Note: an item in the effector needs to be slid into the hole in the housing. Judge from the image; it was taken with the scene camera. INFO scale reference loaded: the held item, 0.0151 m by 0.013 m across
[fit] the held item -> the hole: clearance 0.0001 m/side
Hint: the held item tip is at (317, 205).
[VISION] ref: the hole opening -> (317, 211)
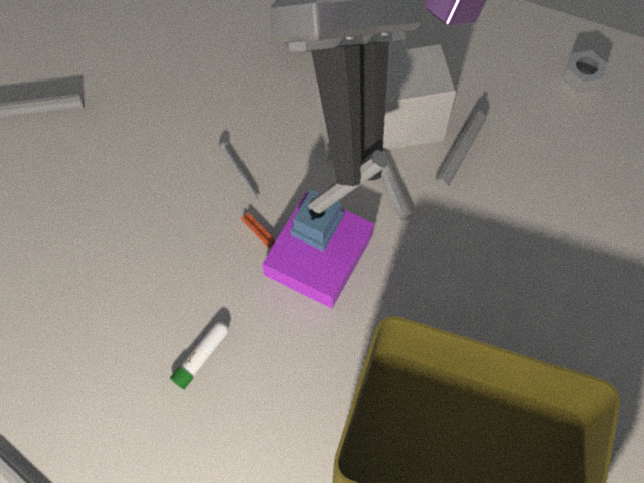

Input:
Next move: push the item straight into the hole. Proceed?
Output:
No. Swing the item's rear end 34° to the left, pivoting on its leading end. Roll it 32° anticlockwise, as seen from its rear end. Then push it straight in.
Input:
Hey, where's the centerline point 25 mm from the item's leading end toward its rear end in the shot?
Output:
(335, 191)
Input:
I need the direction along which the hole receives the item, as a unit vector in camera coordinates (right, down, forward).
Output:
[0.00, 0.43, 0.90]
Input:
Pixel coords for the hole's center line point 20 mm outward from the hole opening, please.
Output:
(317, 198)
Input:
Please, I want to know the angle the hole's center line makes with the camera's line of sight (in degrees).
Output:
28
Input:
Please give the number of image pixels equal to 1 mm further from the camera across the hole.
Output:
1.1
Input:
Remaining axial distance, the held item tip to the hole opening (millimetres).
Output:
10 mm
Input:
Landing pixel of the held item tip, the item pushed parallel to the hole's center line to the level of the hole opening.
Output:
(317, 211)
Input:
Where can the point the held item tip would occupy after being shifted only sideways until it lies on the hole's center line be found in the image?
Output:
(317, 205)
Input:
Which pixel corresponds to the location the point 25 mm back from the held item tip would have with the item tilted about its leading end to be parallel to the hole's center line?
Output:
(316, 189)
